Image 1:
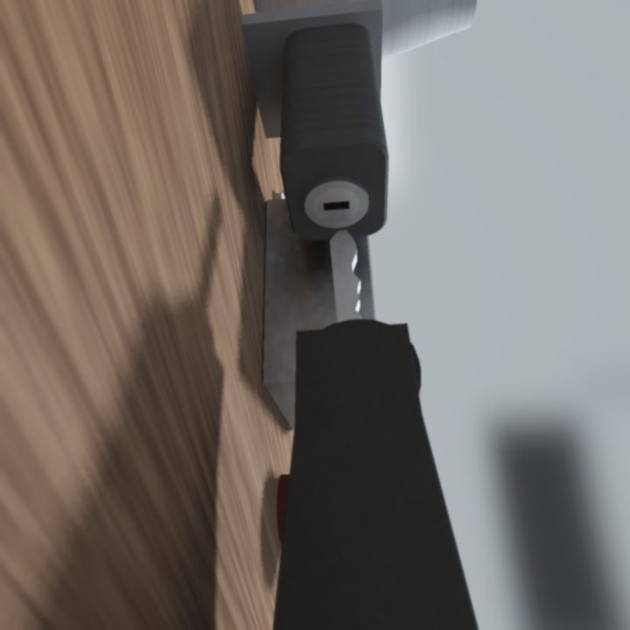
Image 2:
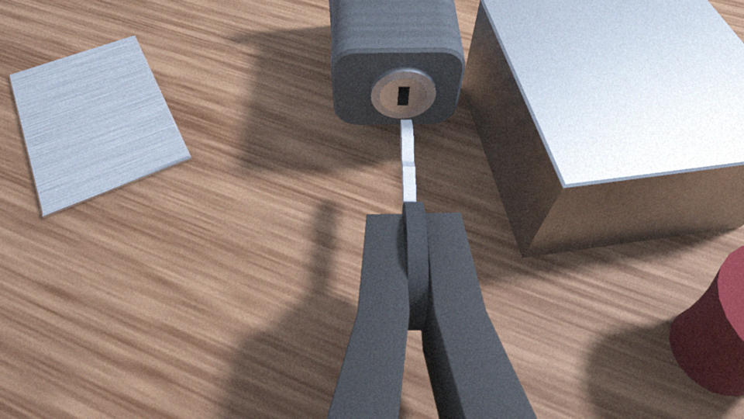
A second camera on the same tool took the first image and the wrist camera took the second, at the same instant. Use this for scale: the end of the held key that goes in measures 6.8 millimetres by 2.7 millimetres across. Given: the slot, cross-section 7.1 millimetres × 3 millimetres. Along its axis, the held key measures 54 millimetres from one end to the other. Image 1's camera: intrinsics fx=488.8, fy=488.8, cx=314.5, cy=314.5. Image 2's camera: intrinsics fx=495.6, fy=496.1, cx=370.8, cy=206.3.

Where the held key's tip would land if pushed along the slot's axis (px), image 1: (340, 205)
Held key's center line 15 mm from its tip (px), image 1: (347, 278)
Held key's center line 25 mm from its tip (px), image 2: (409, 202)
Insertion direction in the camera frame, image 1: [-0.01, -0.84, 0.54]
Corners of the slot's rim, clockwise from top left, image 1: (323, 202), (349, 200), (349, 208), (324, 210)
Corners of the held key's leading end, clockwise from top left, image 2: (400, 119), (411, 119), (411, 125), (400, 125)
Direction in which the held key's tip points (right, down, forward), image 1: [-0.05, -0.82, 0.57]
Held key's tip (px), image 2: (405, 122)
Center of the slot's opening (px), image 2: (403, 96)
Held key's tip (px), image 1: (342, 234)
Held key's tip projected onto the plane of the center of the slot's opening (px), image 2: (403, 93)
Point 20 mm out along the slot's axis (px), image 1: (339, 262)
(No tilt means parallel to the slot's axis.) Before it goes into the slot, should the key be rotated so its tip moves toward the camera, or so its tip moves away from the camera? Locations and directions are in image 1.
It should be rotated so its tip moves toward the camera.
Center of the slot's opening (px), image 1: (336, 205)
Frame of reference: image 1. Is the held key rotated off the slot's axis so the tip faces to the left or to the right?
Left
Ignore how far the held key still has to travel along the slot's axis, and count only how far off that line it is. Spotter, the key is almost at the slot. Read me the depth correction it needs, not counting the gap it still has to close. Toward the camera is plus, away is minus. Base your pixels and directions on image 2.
-1.1 mm
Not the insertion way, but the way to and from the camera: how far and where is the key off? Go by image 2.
1.1 mm too close to the camera
